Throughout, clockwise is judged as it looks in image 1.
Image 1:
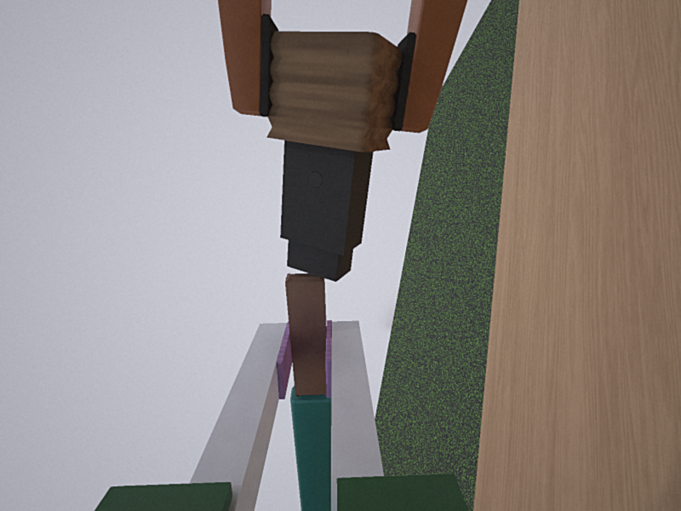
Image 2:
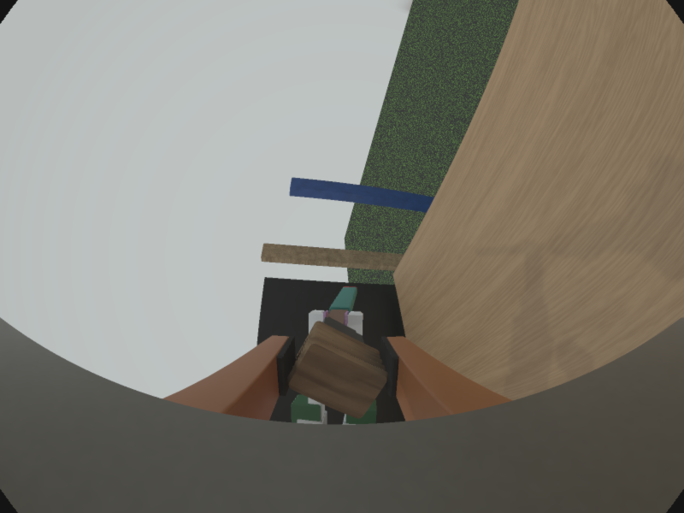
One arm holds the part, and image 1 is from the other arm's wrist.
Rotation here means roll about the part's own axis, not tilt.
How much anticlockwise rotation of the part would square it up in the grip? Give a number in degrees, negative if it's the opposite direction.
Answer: 28.1
